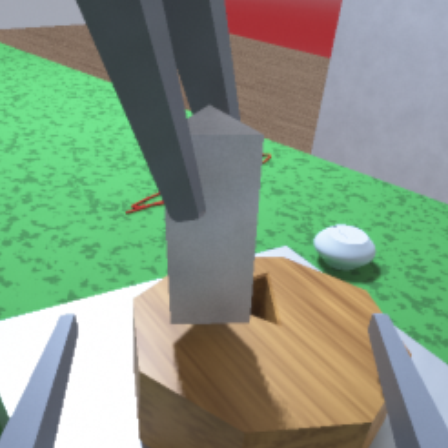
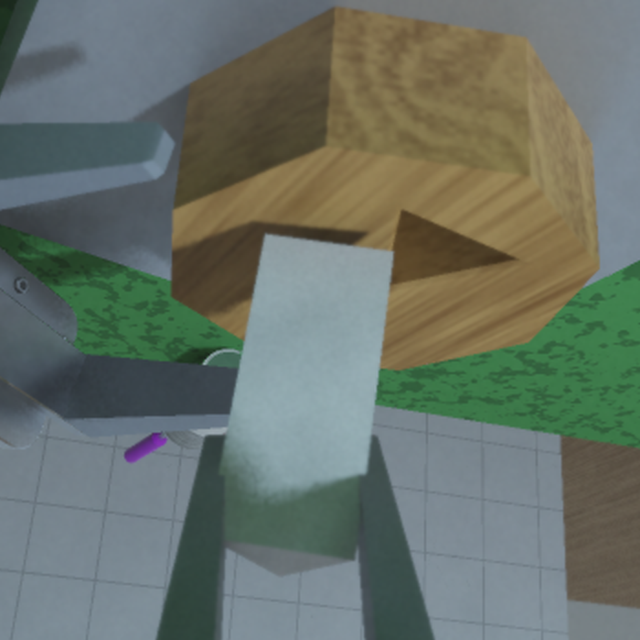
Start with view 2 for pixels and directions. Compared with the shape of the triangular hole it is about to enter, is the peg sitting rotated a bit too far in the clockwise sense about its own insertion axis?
No

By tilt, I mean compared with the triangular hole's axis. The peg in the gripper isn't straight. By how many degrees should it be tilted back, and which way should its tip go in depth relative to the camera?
3°, tip toward the camera

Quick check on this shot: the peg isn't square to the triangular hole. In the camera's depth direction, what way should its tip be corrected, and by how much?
Toward the camera, 3°

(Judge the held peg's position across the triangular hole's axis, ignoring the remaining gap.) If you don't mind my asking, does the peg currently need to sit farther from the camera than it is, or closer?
farther

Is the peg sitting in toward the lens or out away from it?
in

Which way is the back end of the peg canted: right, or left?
It's canted left.

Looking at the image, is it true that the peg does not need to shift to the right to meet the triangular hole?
No

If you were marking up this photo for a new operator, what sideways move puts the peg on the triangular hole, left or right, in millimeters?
Right, 22.4 mm

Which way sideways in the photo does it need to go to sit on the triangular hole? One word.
right
